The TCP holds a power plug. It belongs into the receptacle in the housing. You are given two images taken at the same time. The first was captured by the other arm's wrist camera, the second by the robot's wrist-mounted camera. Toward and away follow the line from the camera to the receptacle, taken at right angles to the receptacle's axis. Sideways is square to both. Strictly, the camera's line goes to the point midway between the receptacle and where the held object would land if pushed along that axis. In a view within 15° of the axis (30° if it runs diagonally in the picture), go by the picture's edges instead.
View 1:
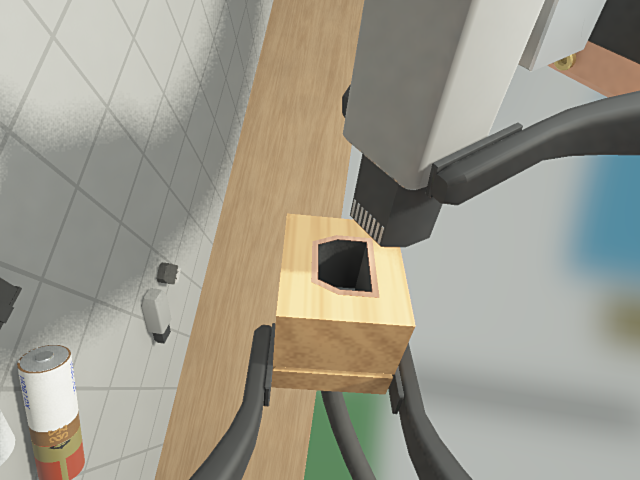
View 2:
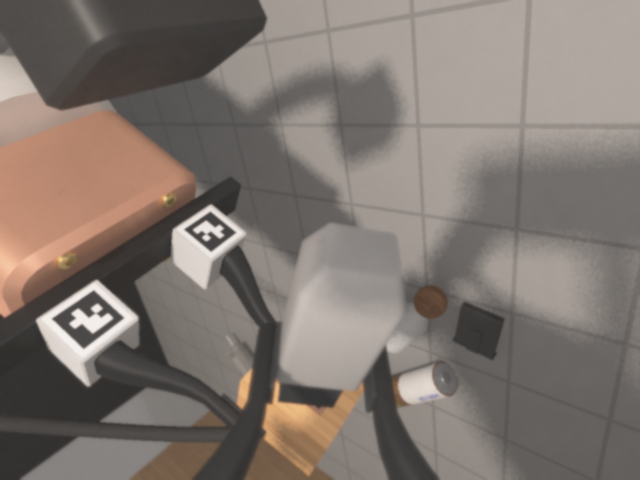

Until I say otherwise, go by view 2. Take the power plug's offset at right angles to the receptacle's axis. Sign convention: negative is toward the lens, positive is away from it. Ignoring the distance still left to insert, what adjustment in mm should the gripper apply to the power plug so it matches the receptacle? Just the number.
6.1

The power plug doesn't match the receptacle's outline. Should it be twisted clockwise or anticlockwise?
clockwise
